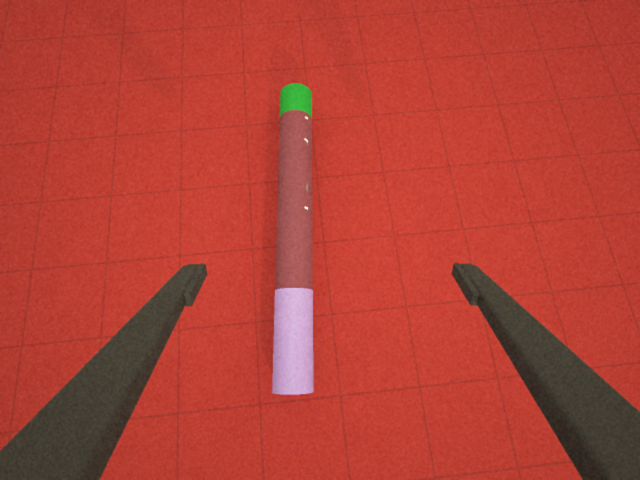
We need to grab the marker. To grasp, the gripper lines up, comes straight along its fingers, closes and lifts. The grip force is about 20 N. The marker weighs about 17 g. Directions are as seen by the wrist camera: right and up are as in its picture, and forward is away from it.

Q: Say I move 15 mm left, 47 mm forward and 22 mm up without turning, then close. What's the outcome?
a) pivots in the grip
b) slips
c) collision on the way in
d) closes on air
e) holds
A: e
